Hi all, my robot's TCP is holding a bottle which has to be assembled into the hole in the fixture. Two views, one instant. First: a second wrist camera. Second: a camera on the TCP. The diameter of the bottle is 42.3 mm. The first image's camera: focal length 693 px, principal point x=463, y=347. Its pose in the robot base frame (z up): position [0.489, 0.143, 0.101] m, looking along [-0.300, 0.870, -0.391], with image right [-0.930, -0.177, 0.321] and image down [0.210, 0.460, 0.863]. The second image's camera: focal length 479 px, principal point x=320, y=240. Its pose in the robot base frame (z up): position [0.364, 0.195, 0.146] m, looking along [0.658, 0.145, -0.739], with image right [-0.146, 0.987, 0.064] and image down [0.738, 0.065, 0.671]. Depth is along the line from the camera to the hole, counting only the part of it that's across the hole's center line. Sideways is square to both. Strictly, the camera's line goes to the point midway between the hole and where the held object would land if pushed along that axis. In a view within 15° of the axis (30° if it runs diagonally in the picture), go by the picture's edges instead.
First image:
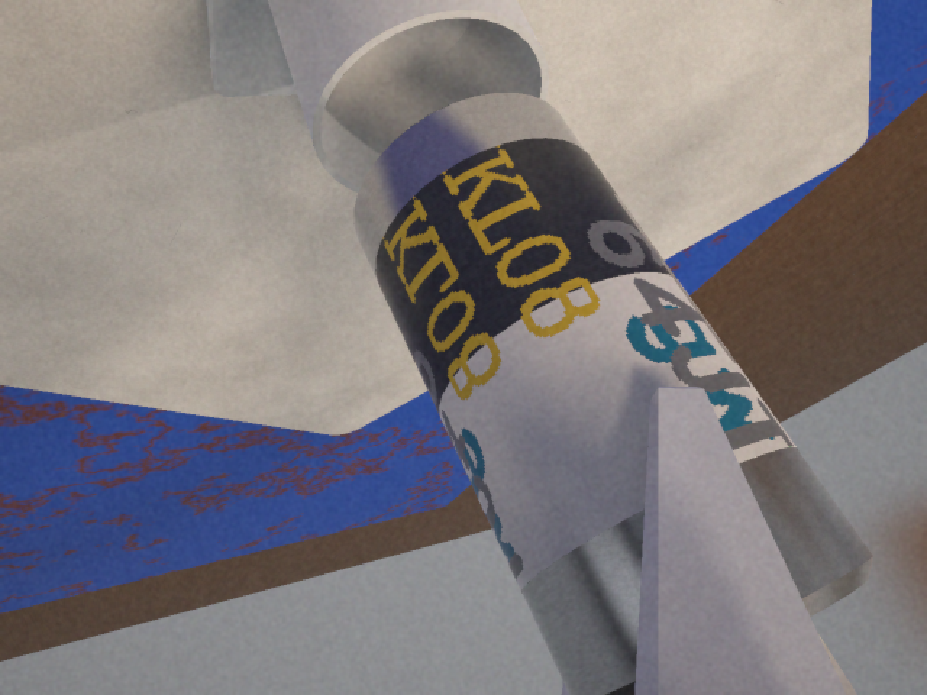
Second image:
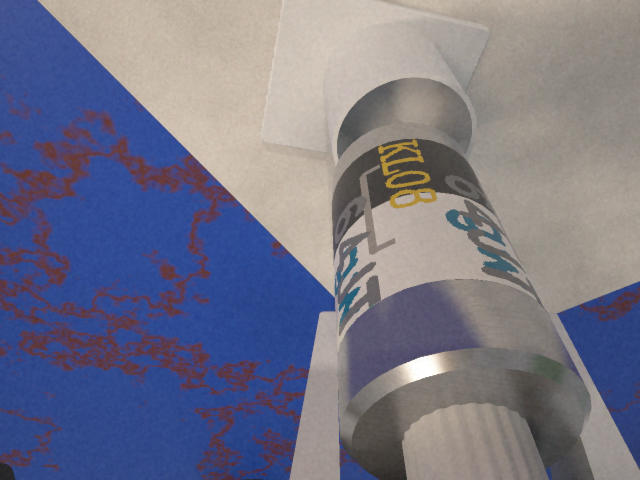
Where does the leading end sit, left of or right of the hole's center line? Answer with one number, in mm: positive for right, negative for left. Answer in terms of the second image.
-5.8
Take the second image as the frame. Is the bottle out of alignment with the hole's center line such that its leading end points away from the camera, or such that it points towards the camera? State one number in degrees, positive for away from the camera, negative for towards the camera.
6
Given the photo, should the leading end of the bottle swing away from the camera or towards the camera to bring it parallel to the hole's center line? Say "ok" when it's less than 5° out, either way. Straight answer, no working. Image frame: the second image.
Towards
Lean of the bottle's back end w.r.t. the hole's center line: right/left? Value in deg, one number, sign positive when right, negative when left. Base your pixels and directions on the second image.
-1
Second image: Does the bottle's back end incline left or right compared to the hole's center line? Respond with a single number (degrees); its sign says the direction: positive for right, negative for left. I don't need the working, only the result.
-1
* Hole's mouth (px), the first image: x=434, y=118
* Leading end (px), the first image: x=460, y=183
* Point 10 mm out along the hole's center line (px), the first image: x=449, y=155
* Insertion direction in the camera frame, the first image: [-0.32, -0.86, 0.39]
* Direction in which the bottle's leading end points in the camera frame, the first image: [-0.41, -0.80, 0.43]
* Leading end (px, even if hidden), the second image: x=399, y=183
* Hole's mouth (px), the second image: x=404, y=142
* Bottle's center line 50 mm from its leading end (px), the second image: x=427, y=295
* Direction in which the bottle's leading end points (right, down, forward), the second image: [0.00, -0.60, 0.80]
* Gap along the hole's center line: 21.1 mm
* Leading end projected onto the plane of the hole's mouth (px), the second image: x=387, y=147
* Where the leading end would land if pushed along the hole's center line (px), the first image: x=425, y=99
